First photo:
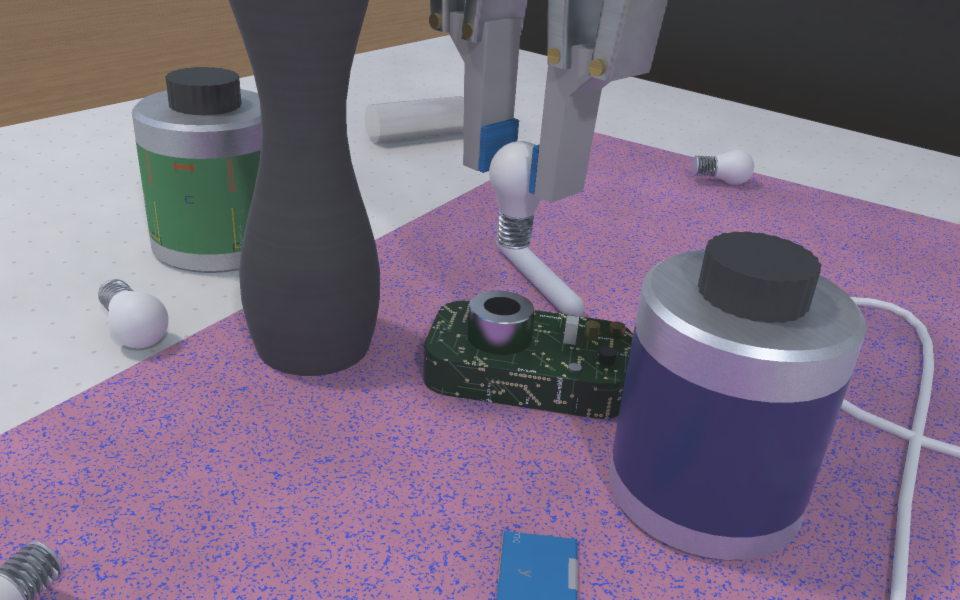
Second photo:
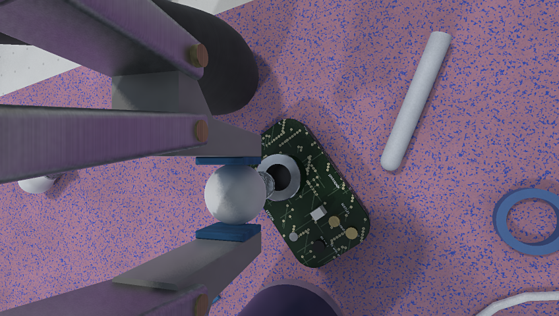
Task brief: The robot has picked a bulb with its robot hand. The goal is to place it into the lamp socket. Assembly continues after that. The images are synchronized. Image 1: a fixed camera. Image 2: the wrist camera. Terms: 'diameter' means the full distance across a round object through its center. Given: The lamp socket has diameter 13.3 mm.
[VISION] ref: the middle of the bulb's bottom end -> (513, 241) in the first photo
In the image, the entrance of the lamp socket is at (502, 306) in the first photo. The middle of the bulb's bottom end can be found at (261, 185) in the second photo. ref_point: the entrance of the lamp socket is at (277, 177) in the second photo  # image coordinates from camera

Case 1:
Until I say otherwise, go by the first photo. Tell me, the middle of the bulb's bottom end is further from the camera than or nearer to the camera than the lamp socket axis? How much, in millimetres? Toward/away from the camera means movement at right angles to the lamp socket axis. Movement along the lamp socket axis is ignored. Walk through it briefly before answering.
The first photo: leading end at (513, 241), lamp socket at (502, 306)
The second photo: leading end at (261, 185), lamp socket at (277, 177)
Let g be the gap along the axis, d the offset away from the first photo's camera, and s the offset to the right in the first photo
s ≈ 2.0 mm
In the first photo it looks 22.0 mm out along the axis: 0.87 g + 0.5 d = 22.0
In the second photo it looks 7.0 mm out along the axis: 0.29 g - 0.83 d - 0.47 s = 7.0
Solving: g = 25.6 mm, d = -0.6 mm
Answer: 0.6 mm nearer
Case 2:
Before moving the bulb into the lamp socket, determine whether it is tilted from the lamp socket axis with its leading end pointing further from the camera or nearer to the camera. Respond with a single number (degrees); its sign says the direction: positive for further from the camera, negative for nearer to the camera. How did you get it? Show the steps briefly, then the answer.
If it were straight, the bulb would be seen about 65° from end-on
It's seen about 63° from end-on
Its back end leans 65 - 63 = 2° nearer to the camera, so its leading end points further from the camera
Answer: 2
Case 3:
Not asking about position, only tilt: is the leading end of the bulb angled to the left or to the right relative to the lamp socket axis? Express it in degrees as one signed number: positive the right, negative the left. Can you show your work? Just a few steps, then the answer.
Leading end at (513, 241)
30 mm back along its center line: (522, 159)
If it were straight, that would be at (521, 157)
The difference has a component of 1.3 px to the right
At about 3.11 px/mm, that's 1.3 / 3.11 = 0.4 mm
Its back end leans asin(0.4 / 30) = 1° that way, so its leading end points to the left
Answer: -1
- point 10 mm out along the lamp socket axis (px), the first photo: (504, 281)
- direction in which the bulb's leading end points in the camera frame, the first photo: [-0.08, 0.85, 0.52]
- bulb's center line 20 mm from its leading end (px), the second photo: (241, 191)
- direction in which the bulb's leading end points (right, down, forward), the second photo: [0.30, -0.03, 0.95]
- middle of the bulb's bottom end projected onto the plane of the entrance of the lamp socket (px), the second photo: (279, 181)
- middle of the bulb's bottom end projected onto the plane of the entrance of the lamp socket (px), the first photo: (507, 307)
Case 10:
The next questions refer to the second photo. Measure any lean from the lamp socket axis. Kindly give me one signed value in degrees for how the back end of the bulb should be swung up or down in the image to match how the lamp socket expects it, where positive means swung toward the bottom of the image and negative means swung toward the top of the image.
-2°
